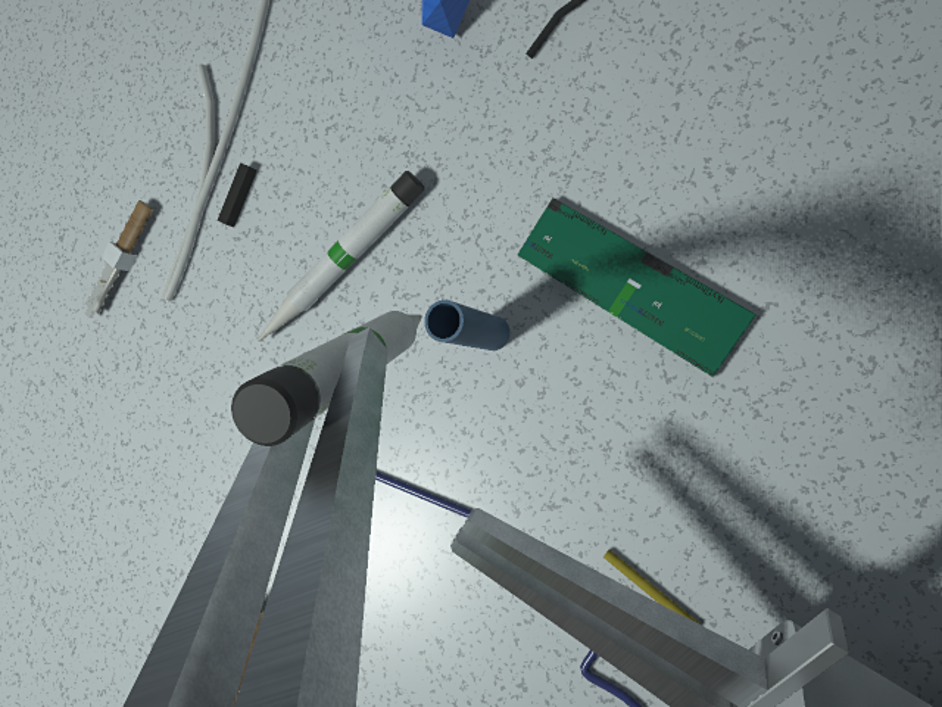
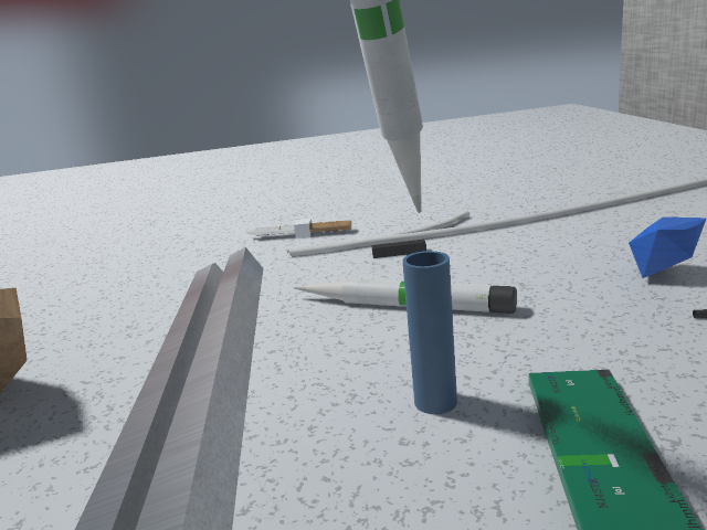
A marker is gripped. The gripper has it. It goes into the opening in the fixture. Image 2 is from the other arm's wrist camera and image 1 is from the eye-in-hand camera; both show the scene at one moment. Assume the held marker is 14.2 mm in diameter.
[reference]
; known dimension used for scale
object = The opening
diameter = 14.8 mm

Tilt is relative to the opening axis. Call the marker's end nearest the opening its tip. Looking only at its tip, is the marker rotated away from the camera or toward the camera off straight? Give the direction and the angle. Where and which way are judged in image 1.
Away from the camera, 14.3°
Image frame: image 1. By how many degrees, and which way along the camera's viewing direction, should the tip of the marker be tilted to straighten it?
14.3° toward the camera
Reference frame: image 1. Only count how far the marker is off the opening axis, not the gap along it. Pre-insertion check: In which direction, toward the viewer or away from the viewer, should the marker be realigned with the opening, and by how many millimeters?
Toward the viewer, 2.0 mm
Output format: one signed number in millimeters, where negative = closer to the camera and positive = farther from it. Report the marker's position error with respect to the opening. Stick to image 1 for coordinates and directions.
2.0
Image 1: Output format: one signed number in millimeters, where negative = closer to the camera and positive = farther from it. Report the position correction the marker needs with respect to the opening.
-2.0
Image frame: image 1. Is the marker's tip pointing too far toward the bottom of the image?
No
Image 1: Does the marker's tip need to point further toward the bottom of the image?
Yes
